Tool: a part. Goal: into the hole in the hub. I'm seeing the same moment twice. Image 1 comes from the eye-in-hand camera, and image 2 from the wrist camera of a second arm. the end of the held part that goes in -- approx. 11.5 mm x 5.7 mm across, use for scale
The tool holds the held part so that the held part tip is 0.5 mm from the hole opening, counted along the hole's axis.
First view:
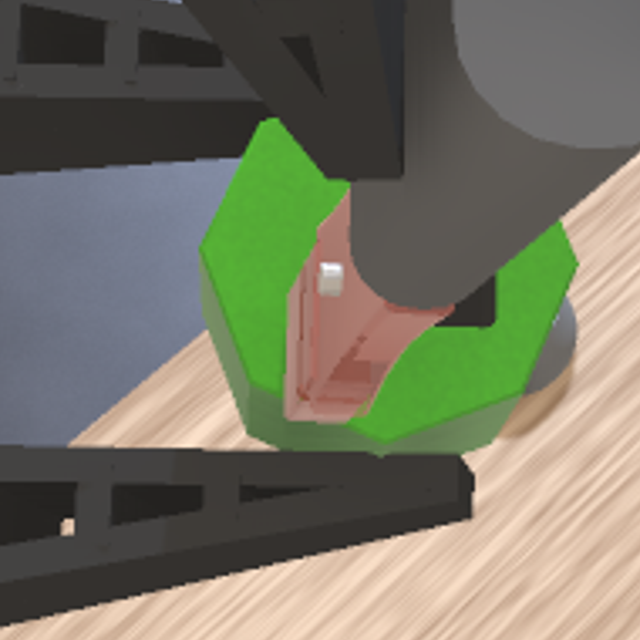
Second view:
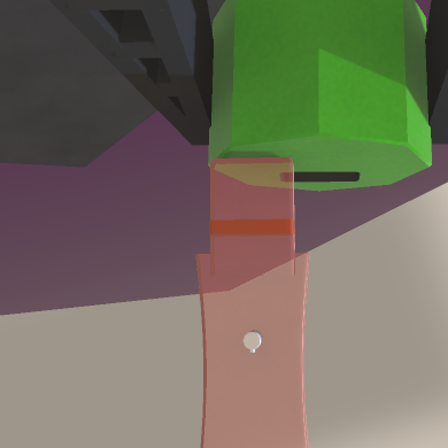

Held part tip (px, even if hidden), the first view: (318, 357)
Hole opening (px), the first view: (460, 257)
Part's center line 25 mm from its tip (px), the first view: (367, 281)
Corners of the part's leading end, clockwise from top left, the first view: (289, 293), (350, 297), (347, 421), (284, 418)
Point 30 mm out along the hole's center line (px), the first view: (499, 152)
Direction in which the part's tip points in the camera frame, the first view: [-0.19, 0.28, 0.94]
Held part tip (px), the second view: (252, 160)
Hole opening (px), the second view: (319, 176)
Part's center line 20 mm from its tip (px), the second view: (253, 303)
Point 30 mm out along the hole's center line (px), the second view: (320, 375)
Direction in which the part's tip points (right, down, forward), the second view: [-0.01, -0.99, 0.14]
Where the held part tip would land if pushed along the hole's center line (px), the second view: (252, 157)
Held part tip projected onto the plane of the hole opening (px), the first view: (317, 358)
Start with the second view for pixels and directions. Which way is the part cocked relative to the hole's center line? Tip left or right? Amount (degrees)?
1° left
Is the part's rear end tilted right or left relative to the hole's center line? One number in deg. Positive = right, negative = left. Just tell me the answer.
1
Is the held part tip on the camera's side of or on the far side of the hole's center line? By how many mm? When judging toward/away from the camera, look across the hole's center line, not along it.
11.7 mm to the camera's side
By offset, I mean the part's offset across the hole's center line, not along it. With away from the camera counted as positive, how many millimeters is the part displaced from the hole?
-11.7 mm
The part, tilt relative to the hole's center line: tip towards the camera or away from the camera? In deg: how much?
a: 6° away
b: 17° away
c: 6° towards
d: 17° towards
c
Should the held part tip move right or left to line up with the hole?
Right
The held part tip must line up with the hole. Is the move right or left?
Right
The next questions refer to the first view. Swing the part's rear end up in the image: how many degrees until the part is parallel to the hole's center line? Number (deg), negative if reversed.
-1
